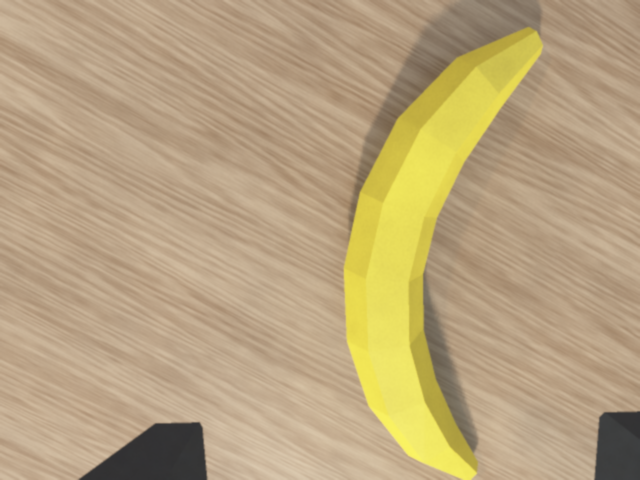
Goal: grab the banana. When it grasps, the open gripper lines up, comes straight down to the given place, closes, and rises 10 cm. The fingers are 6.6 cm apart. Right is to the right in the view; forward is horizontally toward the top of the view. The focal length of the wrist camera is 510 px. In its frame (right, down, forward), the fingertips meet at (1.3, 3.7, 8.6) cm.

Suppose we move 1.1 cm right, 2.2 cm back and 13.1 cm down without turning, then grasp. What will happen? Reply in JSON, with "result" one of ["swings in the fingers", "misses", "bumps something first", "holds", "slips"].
{"result": "holds"}

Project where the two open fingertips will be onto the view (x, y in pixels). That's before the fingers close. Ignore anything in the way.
(306, 317) and (460, 313)

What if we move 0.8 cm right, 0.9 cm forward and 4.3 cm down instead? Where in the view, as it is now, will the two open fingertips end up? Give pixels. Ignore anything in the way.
(278, 323) and (544, 315)

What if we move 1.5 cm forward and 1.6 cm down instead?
(221, 344) and (563, 334)

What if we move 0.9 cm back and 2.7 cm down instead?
(235, 425) and (530, 418)

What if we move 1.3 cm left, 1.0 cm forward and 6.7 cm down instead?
(216, 288) and (439, 281)

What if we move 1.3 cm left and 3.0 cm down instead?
(182, 378) and (471, 370)
